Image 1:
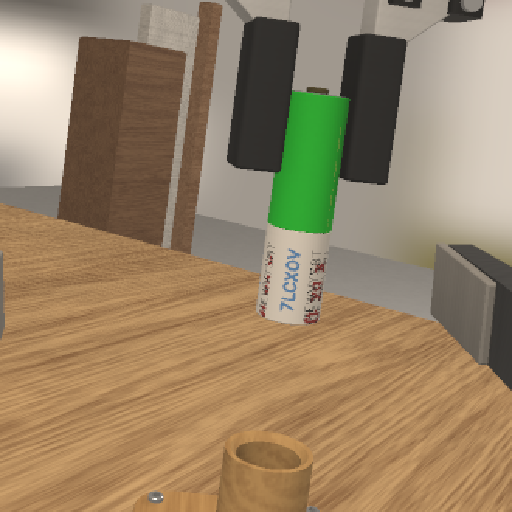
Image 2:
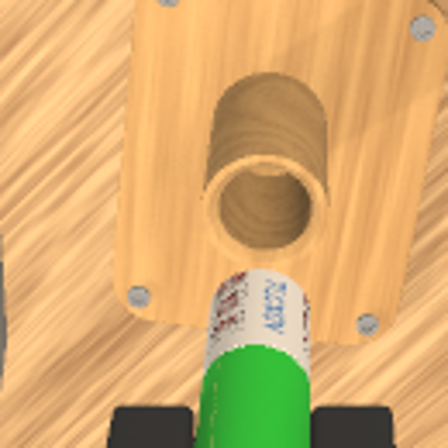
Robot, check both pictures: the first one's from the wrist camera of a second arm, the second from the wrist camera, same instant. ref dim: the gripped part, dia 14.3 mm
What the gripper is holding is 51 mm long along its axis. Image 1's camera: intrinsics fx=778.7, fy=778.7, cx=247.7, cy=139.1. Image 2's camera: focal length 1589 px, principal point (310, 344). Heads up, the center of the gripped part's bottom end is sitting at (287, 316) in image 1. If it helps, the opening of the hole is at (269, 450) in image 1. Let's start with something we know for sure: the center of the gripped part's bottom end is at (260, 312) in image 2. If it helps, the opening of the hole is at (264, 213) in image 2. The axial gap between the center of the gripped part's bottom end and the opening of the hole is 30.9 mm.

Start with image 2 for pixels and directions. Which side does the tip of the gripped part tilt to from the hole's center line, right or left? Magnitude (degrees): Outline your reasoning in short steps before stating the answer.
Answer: Tip at (260, 312)
30 mm back along its center line: (253, 433)
If it were straight, that would be at (253, 433)
The difference has a component of 0.1 px right
At about 7.97 px/mm, that's 0.1 / 7.97 = 0.0 mm
Its back end leans asin(0.0 / 30) = 0° that way
Answer: 0 degrees
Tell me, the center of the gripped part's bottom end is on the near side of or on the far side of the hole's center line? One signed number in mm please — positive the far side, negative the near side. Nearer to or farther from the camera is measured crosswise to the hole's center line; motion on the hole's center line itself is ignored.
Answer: 0.0
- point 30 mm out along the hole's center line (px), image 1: (287, 320)
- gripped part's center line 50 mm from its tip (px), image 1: (317, 93)
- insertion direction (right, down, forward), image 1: [-0.13, 0.99, 0.05]
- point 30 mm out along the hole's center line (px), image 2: (259, 309)
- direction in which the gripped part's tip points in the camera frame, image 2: [0.00, -0.52, 0.85]
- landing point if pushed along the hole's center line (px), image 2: (265, 213)
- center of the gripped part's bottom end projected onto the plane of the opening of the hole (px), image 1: (268, 450)
